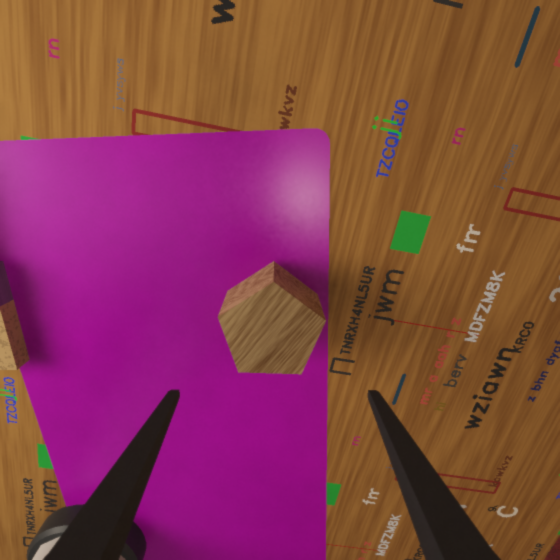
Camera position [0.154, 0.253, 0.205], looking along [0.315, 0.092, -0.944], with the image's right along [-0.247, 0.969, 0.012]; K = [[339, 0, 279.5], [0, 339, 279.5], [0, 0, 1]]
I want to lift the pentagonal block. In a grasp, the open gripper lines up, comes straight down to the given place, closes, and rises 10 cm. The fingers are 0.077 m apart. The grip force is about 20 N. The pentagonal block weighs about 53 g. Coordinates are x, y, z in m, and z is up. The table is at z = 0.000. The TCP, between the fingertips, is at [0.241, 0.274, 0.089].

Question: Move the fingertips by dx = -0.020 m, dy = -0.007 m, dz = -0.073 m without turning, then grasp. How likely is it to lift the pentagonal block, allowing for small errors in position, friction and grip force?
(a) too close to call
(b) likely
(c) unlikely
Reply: c
